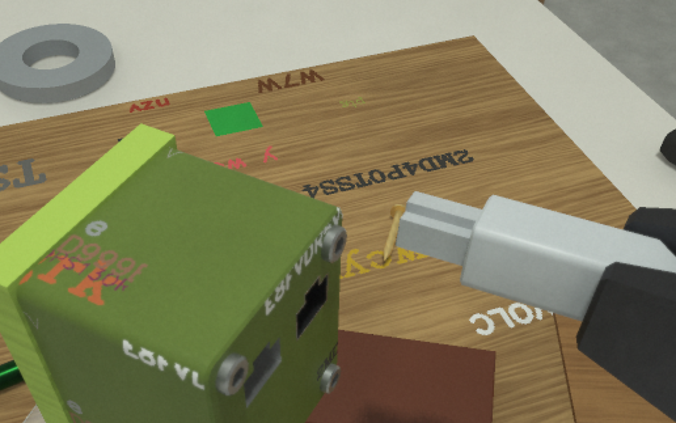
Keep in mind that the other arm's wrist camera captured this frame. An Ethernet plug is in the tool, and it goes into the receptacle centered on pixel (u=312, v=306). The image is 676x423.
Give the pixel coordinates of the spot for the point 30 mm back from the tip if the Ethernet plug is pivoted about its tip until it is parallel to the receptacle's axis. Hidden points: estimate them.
(543, 267)
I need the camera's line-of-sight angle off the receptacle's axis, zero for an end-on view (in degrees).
71°
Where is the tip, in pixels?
(406, 219)
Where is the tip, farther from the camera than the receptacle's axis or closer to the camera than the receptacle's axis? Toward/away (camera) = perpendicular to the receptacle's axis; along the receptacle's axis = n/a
Farther
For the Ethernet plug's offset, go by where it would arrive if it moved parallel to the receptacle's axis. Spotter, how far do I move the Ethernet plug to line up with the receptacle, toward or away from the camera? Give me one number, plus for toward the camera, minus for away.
+22 mm
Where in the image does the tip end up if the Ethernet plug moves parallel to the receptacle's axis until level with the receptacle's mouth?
(383, 211)
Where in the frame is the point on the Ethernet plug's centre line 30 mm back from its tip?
(546, 259)
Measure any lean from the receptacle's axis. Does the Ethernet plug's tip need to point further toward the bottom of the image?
No
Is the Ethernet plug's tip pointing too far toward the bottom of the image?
Yes
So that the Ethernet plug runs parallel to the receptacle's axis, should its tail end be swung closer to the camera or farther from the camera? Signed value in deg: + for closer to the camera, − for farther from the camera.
+3
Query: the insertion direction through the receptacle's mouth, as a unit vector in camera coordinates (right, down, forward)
[-0.88, -0.38, 0.29]
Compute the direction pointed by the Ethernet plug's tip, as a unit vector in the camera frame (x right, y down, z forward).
[-0.91, -0.33, 0.25]
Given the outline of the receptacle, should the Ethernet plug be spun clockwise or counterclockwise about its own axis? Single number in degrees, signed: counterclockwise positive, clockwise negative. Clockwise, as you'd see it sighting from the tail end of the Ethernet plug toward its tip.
+9
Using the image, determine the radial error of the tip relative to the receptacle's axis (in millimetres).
32 mm
